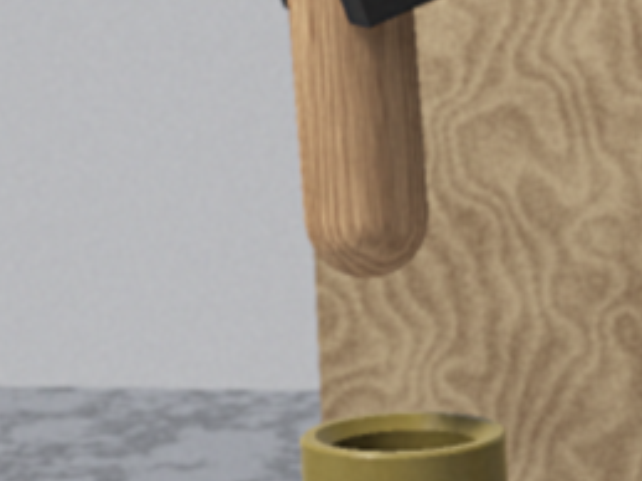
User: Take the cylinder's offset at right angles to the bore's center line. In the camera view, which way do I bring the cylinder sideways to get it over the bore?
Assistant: To the right
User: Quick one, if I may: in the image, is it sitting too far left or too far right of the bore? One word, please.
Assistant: left
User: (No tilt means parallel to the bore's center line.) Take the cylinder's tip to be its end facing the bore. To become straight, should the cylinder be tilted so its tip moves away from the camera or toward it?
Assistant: It should be tilted so its tip moves away from the camera.
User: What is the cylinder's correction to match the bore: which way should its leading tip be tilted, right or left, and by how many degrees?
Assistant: Left, 2 degrees
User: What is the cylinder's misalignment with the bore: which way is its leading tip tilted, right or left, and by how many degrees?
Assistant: Right, 2 degrees
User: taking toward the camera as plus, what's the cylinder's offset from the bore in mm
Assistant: -2.2 mm
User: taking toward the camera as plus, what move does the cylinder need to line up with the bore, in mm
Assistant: +2.2 mm
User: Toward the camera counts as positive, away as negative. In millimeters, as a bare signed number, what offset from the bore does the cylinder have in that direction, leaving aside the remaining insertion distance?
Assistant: -2.2
